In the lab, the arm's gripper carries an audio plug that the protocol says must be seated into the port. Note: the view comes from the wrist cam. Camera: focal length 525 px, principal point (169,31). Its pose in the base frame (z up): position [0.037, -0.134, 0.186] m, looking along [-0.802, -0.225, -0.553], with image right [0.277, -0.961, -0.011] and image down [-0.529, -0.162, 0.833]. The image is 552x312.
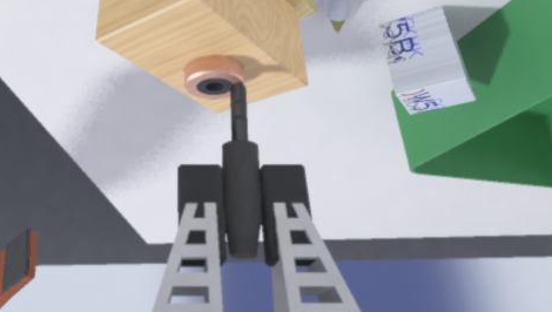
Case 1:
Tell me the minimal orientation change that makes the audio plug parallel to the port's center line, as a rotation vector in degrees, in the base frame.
[2, 0, 0]
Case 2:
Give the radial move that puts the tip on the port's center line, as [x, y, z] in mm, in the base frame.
[-2.2, 4.6, 0.0]
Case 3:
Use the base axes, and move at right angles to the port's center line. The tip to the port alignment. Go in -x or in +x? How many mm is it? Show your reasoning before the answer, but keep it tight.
Move right ≈ -5.1 mm, along [0.39, -0.92, 0.00]
Move away from the camera ≈ 0.3 mm, along [-0.92, -0.39, 0.00]
x: -5.1 × 0.39 + 0.3 × -0.92 = -2.3 mm
Answer: -x, 2.3 mm
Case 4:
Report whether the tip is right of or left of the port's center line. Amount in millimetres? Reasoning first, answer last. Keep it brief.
Tip at (238,85), port at (214,86)
Gap along the axis ≈ 0.2 mm
Pushed straight in, it lands at (238,85)
Its miss has a component of 23.4 px right
Scale that way ≈ 4.57 px/mm
Offset = 23.4 / 4.57 = 5.1 mm
Answer: right, 5.1 mm
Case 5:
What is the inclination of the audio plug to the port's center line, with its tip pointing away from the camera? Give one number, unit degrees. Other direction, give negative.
0
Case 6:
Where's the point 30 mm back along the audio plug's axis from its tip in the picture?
(242,227)
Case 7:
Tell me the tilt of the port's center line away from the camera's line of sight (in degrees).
62°
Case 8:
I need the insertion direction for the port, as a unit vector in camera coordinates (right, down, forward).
[0.01, -0.83, 0.55]
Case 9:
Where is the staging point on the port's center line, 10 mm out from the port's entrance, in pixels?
(216,129)
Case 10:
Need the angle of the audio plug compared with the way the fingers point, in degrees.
3°
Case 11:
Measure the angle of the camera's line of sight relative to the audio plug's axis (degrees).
62°
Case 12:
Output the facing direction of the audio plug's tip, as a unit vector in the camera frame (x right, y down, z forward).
[0.04, -0.83, 0.55]
